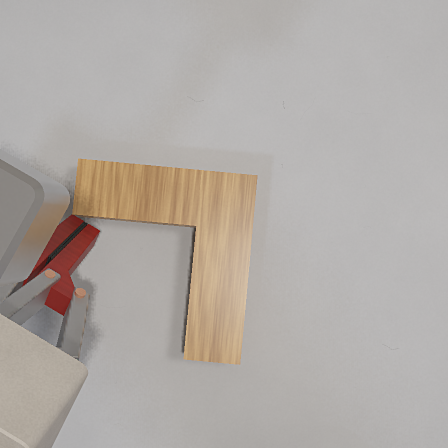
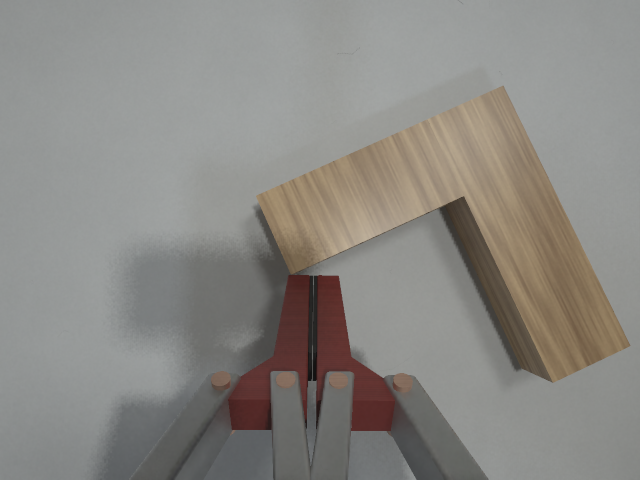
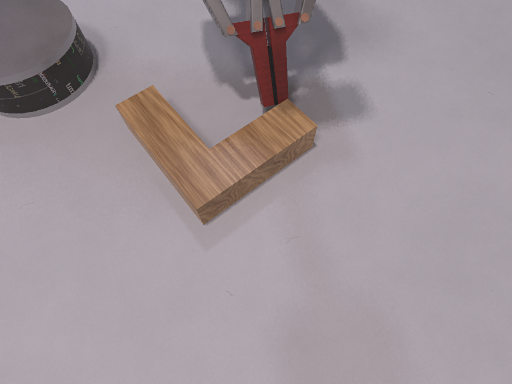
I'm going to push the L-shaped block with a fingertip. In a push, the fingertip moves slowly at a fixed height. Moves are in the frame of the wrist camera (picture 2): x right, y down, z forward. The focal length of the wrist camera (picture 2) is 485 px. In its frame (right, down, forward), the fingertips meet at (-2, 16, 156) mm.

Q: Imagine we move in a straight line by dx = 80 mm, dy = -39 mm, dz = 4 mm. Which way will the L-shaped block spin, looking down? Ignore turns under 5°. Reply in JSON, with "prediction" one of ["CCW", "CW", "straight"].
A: {"prediction": "straight"}
